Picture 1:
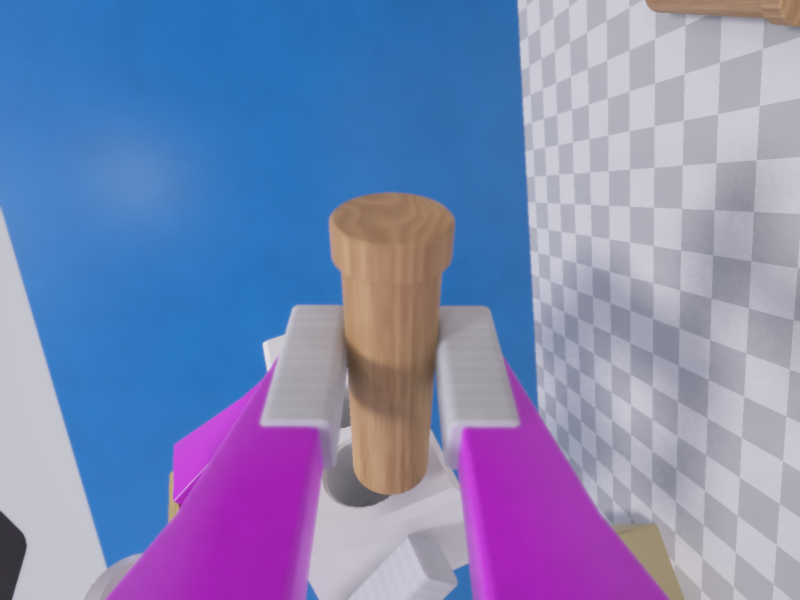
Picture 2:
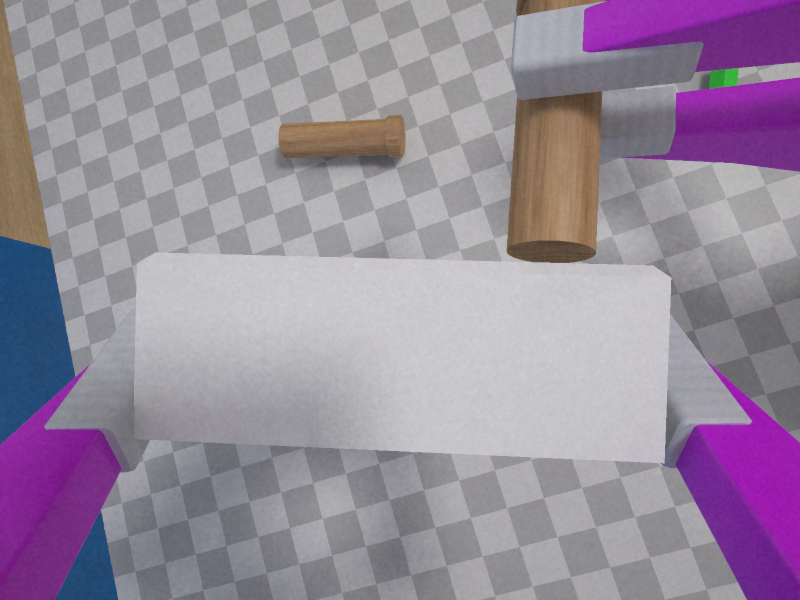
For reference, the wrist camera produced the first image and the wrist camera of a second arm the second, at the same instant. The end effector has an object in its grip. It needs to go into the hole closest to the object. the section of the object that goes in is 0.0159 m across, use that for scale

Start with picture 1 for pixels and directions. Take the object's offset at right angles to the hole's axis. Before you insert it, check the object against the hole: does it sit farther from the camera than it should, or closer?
Closer

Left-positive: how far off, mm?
-5.6 mm

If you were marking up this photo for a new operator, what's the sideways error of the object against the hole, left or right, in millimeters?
Right, 5.6 mm

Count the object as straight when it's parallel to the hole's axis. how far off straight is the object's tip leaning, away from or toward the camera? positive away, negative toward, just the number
+3.1°

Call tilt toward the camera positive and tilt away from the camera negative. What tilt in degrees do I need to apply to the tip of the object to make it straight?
+3.1°

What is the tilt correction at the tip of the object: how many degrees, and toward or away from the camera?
3.1° toward the camera

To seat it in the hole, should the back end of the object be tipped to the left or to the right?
left

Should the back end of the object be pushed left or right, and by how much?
Left, 10.0°

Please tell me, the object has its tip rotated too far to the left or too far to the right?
Too far to the left.
